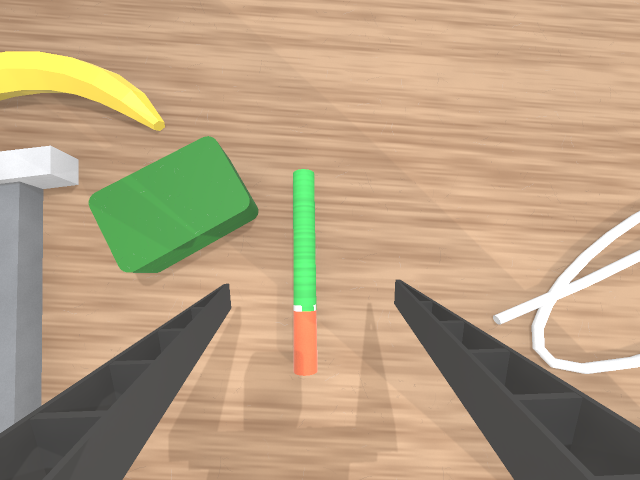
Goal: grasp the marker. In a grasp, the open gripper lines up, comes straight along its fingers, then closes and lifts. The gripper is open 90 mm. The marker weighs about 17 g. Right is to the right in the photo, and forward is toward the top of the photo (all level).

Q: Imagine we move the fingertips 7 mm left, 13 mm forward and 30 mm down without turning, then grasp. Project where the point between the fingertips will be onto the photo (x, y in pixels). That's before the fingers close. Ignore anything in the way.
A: (302, 270)

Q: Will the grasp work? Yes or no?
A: No
